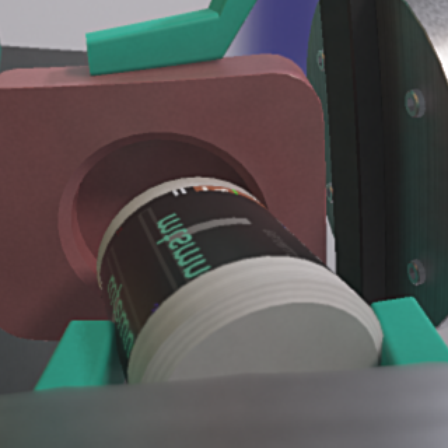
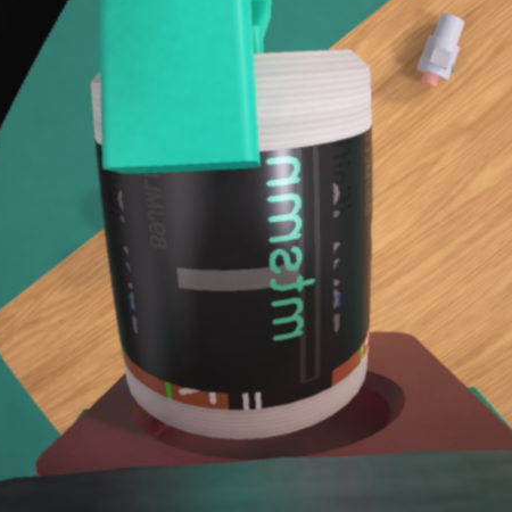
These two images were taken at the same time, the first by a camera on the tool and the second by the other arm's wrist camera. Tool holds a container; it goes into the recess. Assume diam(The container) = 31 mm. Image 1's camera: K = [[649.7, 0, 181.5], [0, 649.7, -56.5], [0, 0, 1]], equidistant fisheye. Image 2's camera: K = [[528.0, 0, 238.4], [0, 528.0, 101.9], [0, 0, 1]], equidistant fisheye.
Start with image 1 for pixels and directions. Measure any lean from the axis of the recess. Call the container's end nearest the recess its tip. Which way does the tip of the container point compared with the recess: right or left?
Left
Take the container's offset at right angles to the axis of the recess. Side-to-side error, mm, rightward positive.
5 mm
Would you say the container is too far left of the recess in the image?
No
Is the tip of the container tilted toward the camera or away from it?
away
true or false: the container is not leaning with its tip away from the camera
false
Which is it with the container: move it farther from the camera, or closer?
Move it closer to the camera, 2 mm.
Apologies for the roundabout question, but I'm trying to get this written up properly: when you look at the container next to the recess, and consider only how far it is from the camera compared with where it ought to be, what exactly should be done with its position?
Move it closer to the camera
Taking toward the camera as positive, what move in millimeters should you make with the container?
2 mm
